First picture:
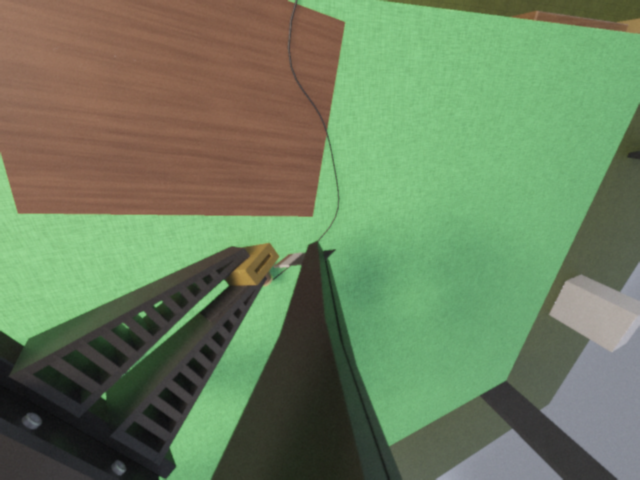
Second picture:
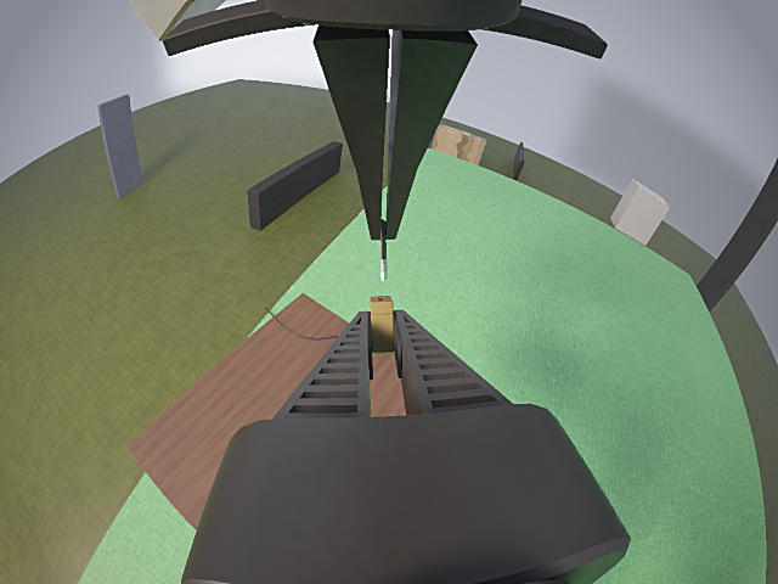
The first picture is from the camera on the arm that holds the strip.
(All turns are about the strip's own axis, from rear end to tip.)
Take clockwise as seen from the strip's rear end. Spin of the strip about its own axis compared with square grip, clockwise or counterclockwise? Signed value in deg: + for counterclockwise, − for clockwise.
-12
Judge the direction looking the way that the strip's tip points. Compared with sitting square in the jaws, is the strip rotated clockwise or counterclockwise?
clockwise
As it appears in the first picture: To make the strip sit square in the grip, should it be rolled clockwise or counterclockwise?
counterclockwise
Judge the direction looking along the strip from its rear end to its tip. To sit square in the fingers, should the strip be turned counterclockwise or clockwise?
counterclockwise
